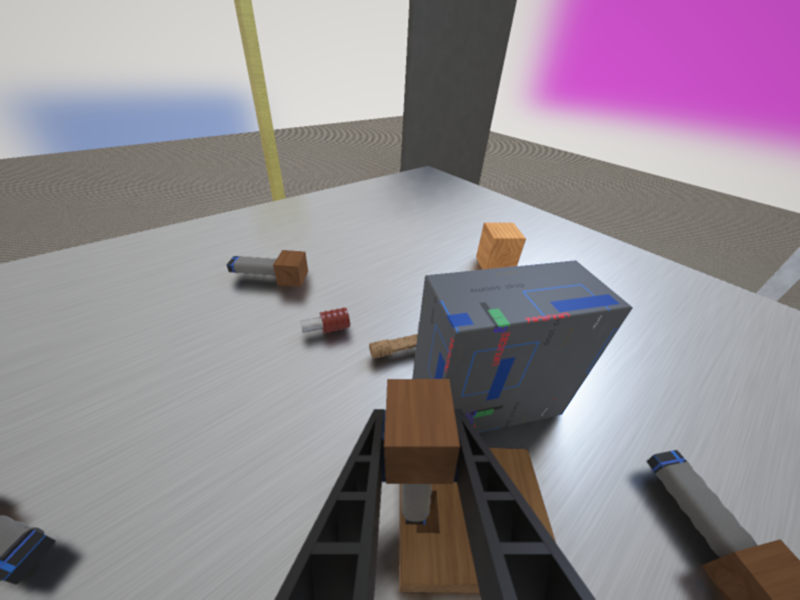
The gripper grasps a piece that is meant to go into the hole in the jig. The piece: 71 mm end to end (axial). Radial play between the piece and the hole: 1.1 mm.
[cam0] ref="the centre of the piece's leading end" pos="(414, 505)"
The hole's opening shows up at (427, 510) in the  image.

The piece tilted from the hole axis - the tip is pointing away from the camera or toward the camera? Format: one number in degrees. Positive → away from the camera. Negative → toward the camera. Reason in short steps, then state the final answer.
Tip at (414, 505)
50 mm back along its center line: (418, 444)
If it were straight, that would be at (426, 453)
The difference has a component of 6.9 px away from the camera
At about 2.57 px/mm, that's 6.9 / 2.57 = 2.7 mm
Its upper end leans asin(2.7 / 50) = 3° that way, so its tip points toward the camera
Answer: -3

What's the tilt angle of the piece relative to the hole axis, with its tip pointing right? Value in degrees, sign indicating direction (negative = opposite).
+4

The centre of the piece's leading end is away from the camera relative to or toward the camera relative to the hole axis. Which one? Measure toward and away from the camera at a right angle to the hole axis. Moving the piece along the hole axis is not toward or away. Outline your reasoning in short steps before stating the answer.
Tip at (414, 505), hole at (427, 510)
Gap along the axis ≈ 10.4 mm
Pushed straight in, it lands at (413, 513)
Its miss has a component of 8.1 px toward the camera
Scale that way ≈ 2.25 px/mm
Offset = 8.1 / 2.25 = 3.6 mm
Answer: Toward

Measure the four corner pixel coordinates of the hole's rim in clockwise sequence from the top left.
(415, 490), (436, 490), (440, 533), (416, 532)

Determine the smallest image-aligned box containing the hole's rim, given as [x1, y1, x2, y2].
[415, 490, 440, 533]

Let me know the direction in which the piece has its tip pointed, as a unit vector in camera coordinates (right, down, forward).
[0.00, 0.82, 0.58]

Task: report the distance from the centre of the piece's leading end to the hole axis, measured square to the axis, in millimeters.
7.1 mm
